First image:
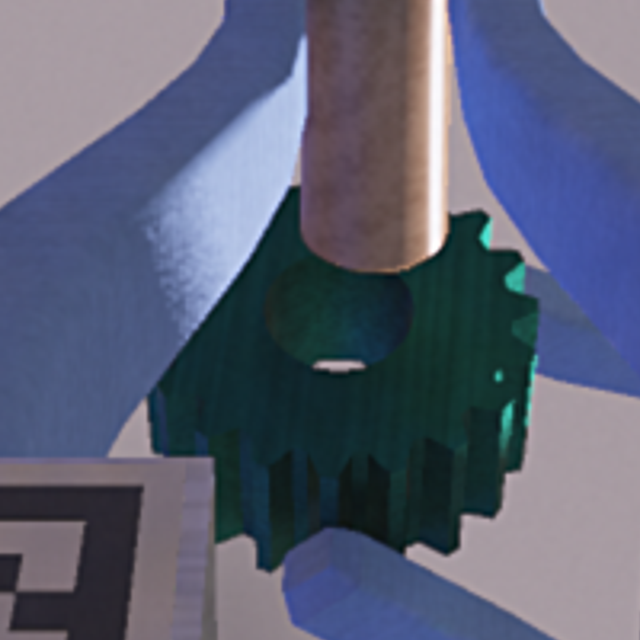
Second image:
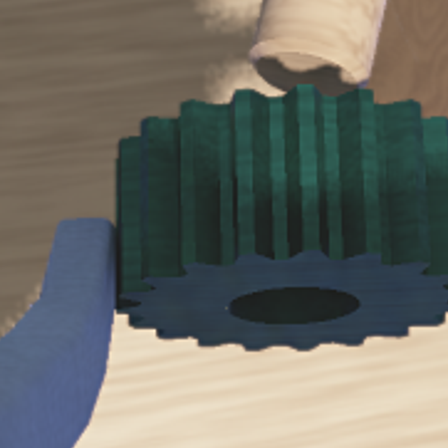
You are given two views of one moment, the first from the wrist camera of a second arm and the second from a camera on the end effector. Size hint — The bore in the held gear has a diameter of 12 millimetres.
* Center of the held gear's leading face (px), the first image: (339, 308)
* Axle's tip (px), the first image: (373, 236)
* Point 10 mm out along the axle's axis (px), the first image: (372, 339)
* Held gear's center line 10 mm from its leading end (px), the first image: (338, 385)
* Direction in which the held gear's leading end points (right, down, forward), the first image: [-0.01, -0.73, -0.68]
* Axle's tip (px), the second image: (306, 76)
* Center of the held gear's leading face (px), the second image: (288, 155)
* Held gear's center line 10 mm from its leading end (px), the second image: (291, 258)
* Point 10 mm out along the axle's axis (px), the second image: (282, 175)
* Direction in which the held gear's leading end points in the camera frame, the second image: [-0.02, -0.96, 0.28]
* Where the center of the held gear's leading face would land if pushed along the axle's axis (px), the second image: (303, 88)
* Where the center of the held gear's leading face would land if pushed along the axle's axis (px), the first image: (339, 237)
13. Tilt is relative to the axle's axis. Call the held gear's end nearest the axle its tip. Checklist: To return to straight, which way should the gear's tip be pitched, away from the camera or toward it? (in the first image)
The tip should be pitched 14° away from the camera.
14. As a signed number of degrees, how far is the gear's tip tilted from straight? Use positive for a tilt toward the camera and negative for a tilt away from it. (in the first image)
+14°
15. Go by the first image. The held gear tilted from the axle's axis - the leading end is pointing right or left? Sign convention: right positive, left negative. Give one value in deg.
0
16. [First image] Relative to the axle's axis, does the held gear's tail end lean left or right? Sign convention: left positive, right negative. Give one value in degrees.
0
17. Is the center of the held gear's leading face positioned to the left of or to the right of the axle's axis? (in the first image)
Left
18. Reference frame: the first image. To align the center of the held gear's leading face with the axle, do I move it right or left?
Right
